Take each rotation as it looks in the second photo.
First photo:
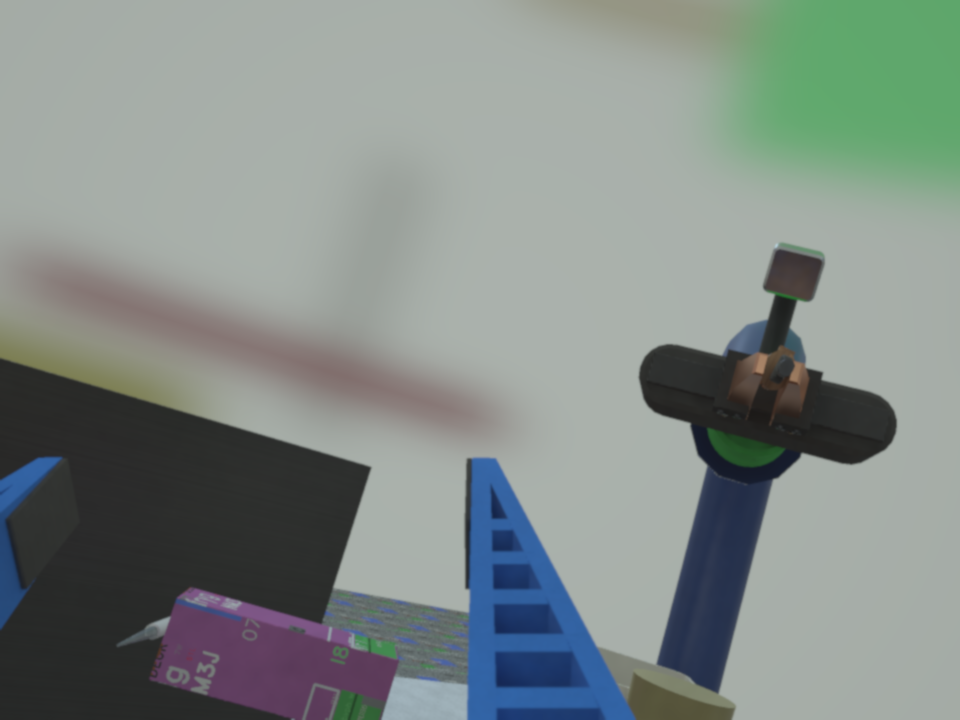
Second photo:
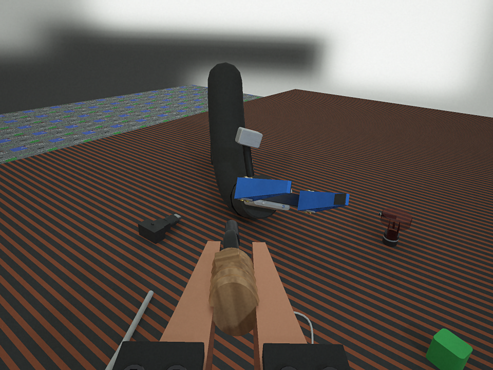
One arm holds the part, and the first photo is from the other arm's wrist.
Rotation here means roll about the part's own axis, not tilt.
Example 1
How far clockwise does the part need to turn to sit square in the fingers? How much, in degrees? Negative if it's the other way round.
12
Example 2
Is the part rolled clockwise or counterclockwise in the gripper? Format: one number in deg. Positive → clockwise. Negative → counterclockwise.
-12
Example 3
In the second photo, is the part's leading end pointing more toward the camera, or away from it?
Away
